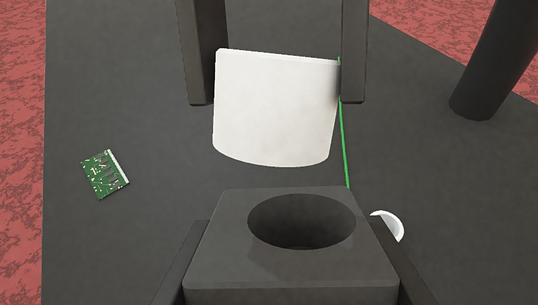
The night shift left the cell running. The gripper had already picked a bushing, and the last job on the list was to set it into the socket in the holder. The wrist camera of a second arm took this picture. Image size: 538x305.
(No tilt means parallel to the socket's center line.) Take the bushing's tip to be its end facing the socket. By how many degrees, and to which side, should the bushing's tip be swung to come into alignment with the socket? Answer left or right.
9 degrees, right
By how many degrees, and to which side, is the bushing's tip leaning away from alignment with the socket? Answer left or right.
9 degrees, left
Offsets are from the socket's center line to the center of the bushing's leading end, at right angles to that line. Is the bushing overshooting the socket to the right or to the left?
left
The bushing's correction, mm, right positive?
9.6 mm
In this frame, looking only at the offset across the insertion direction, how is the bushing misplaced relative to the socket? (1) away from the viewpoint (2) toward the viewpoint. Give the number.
2
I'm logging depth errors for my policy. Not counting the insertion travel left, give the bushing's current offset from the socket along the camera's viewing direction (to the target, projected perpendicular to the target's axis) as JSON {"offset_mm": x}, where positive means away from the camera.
{"offset_mm": -1.9}
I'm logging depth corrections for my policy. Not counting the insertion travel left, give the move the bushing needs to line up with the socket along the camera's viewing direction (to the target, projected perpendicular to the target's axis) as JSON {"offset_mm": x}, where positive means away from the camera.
{"offset_mm": 1.9}
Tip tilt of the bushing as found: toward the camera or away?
As found, the tip is tilted 2° away from the camera.
